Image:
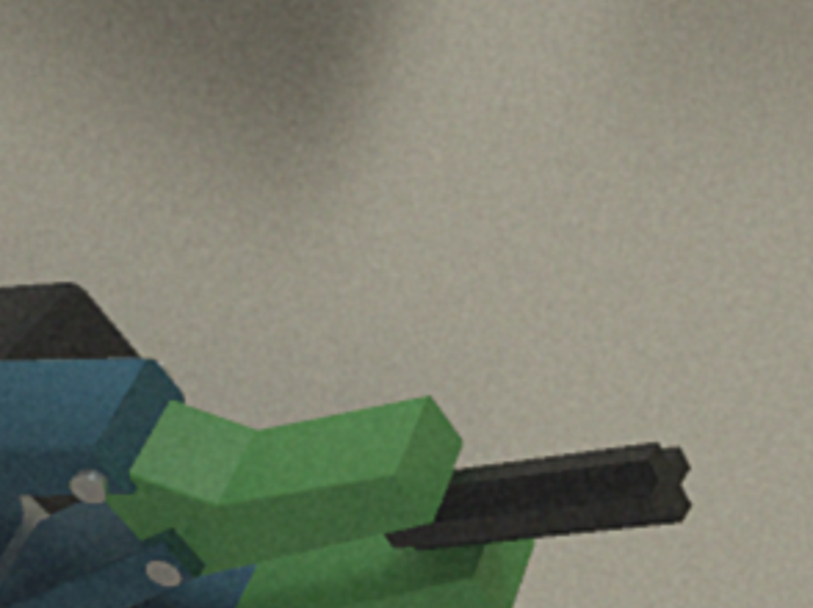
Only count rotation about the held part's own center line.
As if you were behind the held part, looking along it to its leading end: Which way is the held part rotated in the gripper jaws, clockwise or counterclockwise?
Counterclockwise

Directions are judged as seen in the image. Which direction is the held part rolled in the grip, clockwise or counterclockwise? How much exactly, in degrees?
6 degrees clockwise
